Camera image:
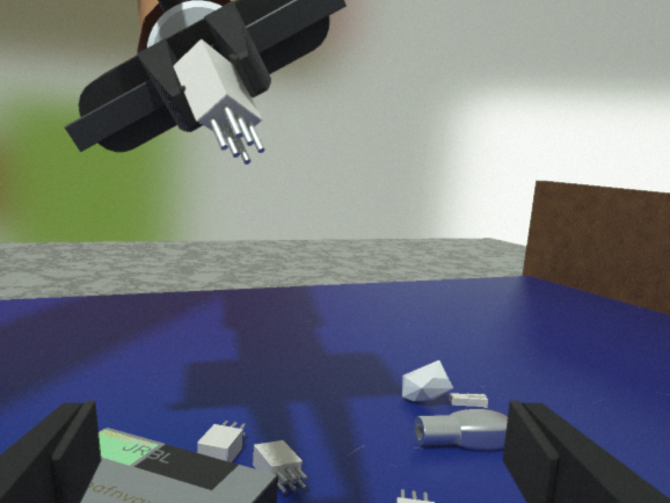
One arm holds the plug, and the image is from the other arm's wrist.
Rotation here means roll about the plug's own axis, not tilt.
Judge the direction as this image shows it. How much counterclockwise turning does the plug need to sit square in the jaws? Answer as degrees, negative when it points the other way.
-20.0

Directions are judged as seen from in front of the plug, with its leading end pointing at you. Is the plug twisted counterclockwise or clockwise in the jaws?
Counterclockwise
